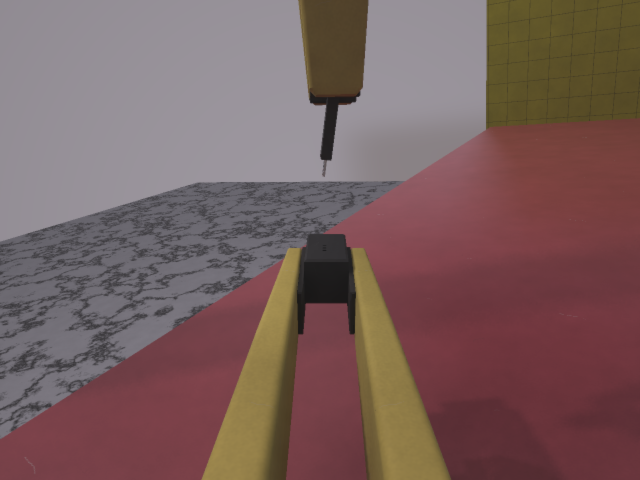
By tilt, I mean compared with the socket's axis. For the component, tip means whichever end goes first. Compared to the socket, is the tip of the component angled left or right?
Left.

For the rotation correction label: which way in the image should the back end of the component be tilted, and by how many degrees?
Left, 7°

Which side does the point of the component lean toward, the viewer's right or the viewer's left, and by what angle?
The viewer's left, 7°
